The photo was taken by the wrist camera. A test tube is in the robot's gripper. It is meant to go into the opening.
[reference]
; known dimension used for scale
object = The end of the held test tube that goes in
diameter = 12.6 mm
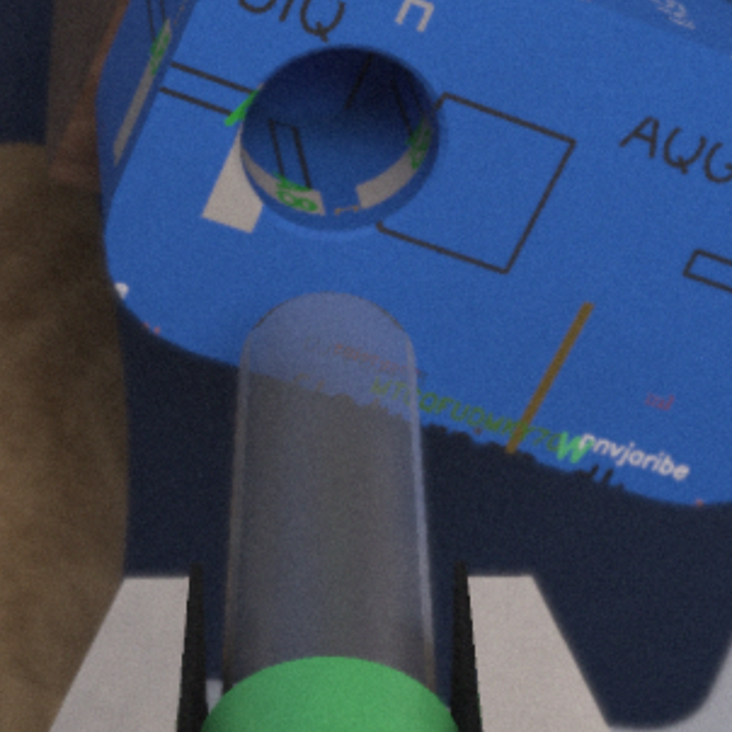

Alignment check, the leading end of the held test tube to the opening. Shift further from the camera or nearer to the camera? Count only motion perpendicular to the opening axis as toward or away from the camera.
Nearer
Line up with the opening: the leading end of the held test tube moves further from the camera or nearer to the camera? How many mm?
Nearer, 8.5 mm
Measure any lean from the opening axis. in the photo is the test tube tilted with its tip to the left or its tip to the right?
right
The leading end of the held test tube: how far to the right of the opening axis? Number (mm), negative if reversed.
-4.9
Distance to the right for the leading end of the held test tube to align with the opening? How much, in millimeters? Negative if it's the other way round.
4.9
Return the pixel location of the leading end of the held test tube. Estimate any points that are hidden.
(327, 360)
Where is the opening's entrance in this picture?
(341, 144)
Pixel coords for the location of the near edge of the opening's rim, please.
(318, 54)
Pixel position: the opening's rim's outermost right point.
(438, 119)
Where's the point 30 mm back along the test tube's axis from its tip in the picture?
(328, 623)
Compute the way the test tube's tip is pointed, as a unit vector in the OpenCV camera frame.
[0.00, -0.53, 0.85]
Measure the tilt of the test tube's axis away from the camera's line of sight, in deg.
32 degrees
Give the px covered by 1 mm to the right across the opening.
13.3
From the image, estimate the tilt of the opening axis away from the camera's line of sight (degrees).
26 degrees
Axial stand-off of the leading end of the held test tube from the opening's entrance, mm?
16.0 mm
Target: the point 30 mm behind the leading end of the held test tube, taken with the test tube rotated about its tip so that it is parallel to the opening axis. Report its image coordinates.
(384, 610)
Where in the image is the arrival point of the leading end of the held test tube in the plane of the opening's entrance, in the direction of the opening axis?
(303, 257)
